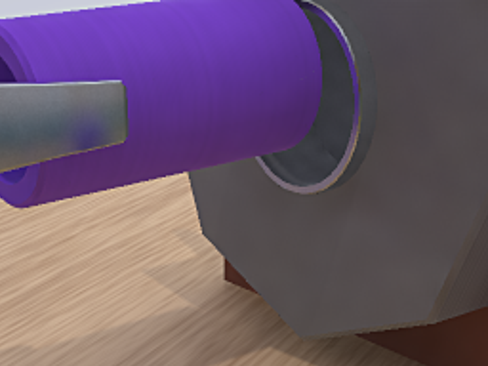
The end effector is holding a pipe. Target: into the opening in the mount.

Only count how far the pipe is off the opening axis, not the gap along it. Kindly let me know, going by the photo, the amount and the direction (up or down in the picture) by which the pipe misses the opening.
Up, 7.4 mm

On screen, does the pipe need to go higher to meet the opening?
No

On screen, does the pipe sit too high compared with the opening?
Yes

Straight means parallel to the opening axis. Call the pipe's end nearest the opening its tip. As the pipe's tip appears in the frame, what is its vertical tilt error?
Tip tilted up

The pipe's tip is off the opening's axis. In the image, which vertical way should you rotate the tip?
Down

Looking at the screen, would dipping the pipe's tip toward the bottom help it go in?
Yes

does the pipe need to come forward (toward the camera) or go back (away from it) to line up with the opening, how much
forward, 6.2 mm
